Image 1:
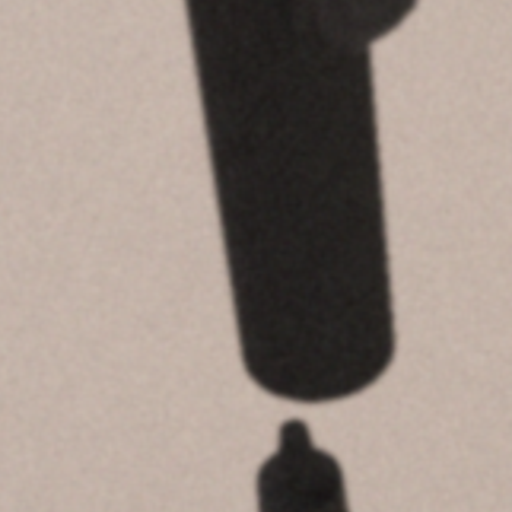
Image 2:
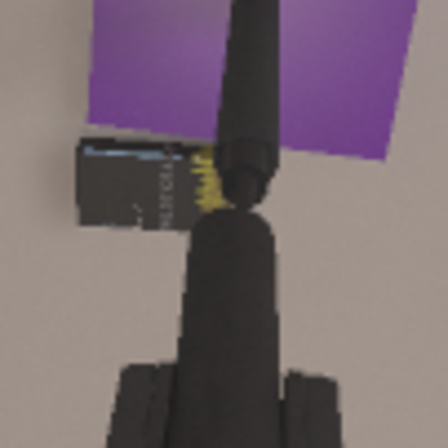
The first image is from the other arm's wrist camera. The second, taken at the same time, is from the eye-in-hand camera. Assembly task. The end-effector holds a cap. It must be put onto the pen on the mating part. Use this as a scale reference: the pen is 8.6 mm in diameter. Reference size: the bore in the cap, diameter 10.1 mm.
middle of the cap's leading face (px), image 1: (318, 349)
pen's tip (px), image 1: (293, 429)
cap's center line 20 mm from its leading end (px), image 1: (295, 162)
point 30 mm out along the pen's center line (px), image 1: (261, 160)
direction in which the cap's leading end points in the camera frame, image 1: [0.09, 0.69, 0.72]
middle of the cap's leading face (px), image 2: (232, 244)
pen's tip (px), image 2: (243, 203)
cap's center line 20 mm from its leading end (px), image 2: (229, 314)
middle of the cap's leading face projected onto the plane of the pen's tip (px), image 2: (233, 218)
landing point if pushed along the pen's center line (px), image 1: (326, 420)

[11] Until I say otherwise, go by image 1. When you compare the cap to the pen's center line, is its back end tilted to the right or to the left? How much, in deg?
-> left, 0.7°

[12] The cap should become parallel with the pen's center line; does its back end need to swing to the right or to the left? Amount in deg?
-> right, 0.7°

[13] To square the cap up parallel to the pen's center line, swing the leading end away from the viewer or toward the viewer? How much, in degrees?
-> away, 0.9°

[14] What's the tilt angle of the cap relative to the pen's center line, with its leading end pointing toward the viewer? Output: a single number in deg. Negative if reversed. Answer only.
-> 0.9
